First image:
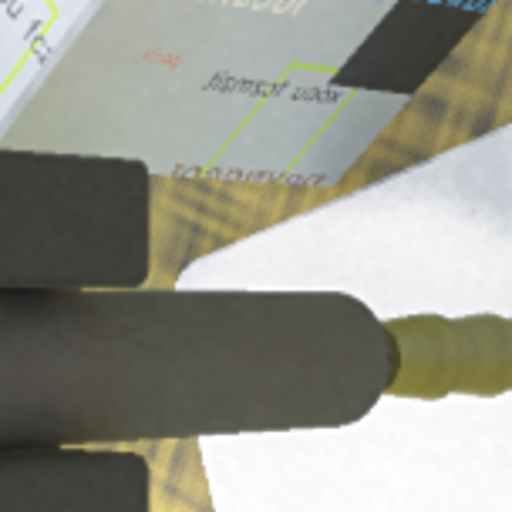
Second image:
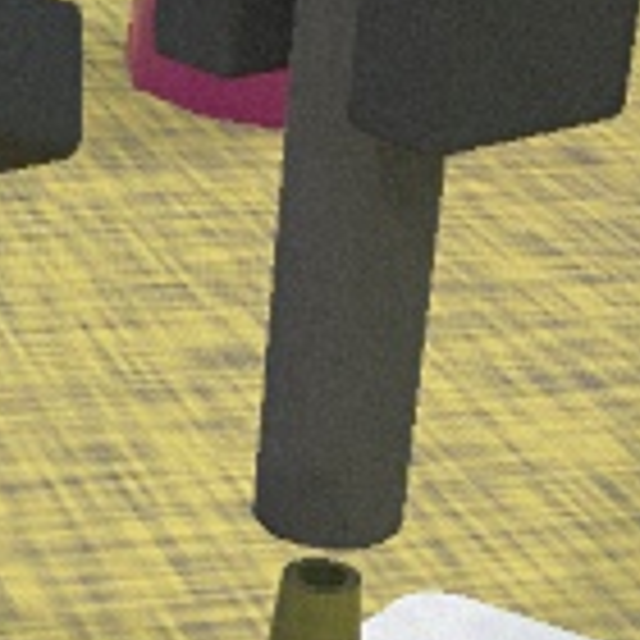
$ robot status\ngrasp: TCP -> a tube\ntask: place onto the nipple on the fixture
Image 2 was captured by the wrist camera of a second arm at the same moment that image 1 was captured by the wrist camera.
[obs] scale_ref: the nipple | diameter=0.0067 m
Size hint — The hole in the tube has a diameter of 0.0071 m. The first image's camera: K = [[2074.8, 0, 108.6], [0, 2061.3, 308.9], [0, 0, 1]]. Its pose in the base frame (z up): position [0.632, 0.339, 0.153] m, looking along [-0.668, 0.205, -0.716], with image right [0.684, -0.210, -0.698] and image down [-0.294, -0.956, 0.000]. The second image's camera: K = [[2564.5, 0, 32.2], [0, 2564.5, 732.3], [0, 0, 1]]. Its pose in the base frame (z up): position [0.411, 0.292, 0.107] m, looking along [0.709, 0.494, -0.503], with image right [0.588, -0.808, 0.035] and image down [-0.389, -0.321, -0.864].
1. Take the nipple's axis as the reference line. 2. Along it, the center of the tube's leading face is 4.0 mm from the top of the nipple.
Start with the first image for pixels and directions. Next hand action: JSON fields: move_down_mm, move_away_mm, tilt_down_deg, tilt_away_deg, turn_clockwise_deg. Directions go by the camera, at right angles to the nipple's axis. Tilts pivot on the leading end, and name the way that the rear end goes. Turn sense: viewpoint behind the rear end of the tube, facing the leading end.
{"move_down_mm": 0.0, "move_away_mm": 0.0, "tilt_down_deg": 0, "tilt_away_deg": 0, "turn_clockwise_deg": 0}
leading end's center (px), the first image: (336, 359)
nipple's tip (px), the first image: (371, 358)
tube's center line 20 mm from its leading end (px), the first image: (141, 364)
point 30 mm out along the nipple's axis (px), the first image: (74, 366)
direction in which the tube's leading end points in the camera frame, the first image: [0.70, 0.00, 0.72]
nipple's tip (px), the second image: (321, 575)
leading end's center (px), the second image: (327, 519)
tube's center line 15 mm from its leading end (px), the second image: (350, 297)
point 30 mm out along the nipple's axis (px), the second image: (368, 121)
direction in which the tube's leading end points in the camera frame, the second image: [-0.03, 0.86, 0.50]
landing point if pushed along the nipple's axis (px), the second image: (321, 575)
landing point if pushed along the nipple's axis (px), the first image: (371, 358)
